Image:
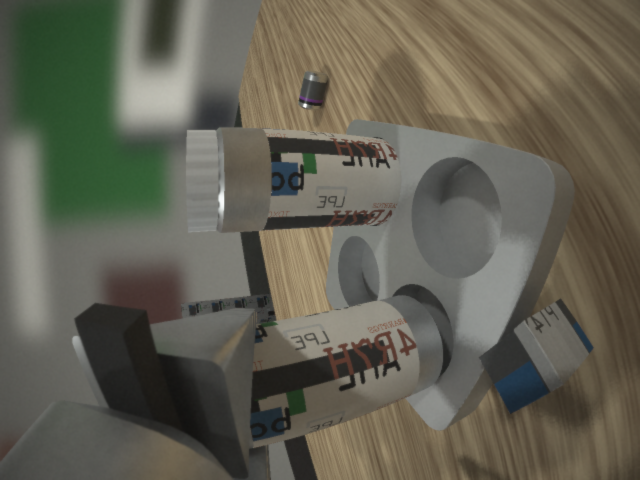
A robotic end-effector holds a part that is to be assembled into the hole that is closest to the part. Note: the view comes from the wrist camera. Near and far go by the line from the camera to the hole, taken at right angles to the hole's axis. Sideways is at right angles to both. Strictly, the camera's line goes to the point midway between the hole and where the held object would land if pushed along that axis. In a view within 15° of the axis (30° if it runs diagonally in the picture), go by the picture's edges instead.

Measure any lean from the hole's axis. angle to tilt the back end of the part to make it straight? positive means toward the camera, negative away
+2°
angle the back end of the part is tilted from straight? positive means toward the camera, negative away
-2°
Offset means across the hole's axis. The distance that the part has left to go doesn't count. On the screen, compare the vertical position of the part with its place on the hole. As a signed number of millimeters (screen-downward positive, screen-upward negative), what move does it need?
-3.3 mm
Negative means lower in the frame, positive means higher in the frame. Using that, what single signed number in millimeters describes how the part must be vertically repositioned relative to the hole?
+3.3 mm
